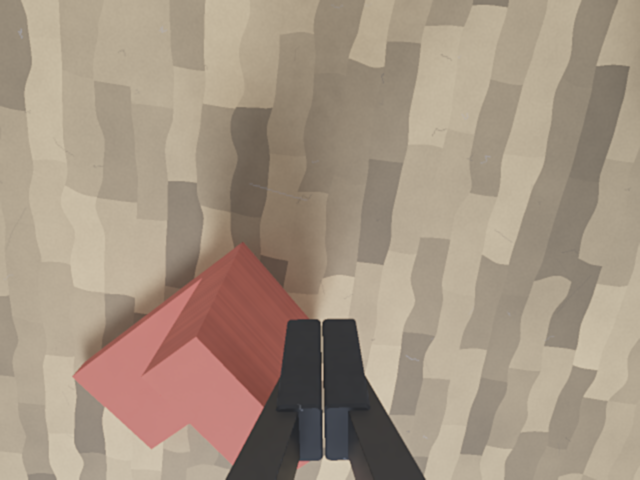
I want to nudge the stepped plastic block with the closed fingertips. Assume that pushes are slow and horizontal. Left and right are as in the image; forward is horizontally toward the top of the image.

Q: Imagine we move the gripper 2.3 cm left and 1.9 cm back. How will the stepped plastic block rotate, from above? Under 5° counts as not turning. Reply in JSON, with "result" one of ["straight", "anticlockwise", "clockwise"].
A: {"result": "straight"}
